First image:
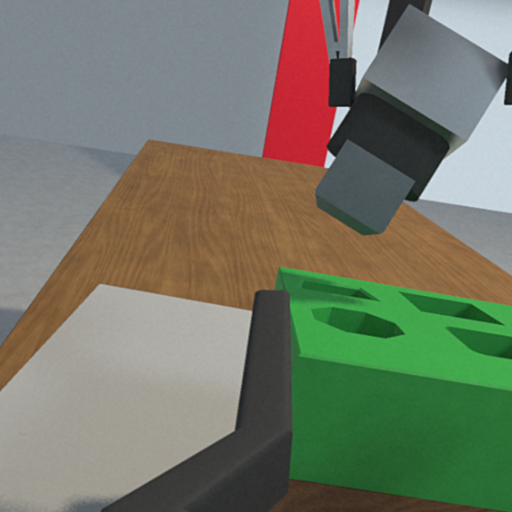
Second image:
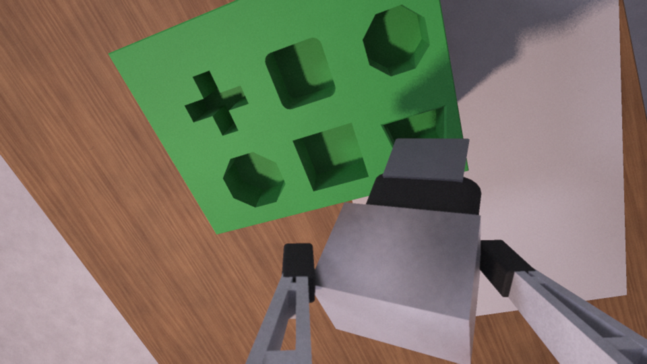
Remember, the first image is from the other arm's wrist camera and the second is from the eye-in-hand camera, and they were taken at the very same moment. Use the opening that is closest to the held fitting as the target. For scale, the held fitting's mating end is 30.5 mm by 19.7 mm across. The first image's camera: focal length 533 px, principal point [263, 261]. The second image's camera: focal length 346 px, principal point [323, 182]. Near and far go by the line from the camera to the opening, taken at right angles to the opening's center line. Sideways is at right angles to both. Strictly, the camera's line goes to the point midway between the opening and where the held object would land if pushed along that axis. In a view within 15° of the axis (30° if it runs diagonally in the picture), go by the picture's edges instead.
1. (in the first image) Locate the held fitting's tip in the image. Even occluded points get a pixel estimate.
[343, 217]
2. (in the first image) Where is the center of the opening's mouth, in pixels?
[335, 288]
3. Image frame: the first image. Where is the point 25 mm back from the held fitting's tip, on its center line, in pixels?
[376, 165]
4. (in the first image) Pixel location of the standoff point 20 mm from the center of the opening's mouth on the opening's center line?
[344, 240]
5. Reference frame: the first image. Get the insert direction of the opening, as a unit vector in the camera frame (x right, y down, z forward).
[-0.17, 0.97, 0.17]
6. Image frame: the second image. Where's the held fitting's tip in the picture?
[433, 154]
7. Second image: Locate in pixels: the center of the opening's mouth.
[417, 134]
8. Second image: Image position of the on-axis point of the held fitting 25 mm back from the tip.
[422, 195]
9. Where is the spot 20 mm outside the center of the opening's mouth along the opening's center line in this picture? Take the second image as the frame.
[424, 149]
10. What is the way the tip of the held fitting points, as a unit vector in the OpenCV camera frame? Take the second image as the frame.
[0.36, -0.71, 0.61]
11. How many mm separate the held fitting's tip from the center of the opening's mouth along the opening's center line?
28.9 mm
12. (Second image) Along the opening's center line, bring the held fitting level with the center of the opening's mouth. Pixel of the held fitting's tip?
[421, 131]
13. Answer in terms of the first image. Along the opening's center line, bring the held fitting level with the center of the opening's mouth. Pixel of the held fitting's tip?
[329, 287]
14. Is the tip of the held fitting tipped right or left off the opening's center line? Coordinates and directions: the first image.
Left
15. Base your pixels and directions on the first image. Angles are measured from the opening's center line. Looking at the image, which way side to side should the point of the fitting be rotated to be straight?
Right
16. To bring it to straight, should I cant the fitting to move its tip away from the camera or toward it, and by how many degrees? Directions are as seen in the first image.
Tip away from the camera, 17°
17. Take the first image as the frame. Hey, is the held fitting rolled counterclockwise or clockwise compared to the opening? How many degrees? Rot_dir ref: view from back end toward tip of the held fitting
6° clockwise
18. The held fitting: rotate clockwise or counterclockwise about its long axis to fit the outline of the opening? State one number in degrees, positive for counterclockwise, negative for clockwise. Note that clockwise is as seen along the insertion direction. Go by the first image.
+6
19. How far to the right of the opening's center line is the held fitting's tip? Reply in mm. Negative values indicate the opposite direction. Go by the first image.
-2.3
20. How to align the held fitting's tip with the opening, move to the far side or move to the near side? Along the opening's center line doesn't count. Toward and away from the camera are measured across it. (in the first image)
Far side
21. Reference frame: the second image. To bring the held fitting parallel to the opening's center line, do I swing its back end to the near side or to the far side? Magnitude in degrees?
8° to the near side
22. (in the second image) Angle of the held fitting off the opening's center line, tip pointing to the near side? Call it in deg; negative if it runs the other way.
+8
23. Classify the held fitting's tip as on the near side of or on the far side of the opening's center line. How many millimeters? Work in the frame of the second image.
0.3 mm to the near side
